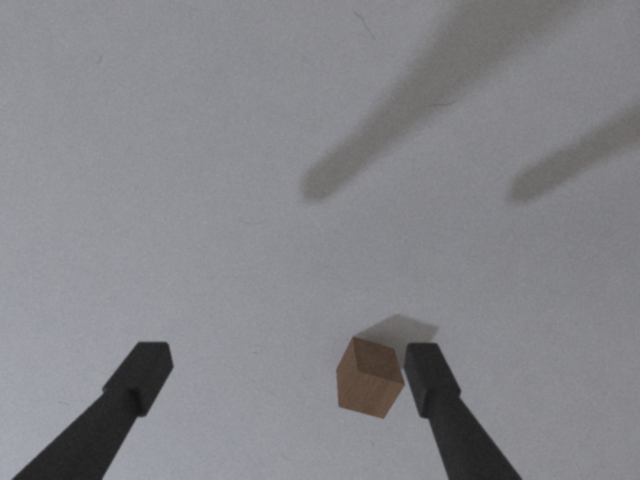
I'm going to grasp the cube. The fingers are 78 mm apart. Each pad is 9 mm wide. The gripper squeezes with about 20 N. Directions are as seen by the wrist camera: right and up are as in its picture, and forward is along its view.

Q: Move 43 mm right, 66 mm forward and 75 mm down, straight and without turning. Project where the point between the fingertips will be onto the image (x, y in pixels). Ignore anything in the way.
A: (380, 449)

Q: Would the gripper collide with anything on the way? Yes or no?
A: No
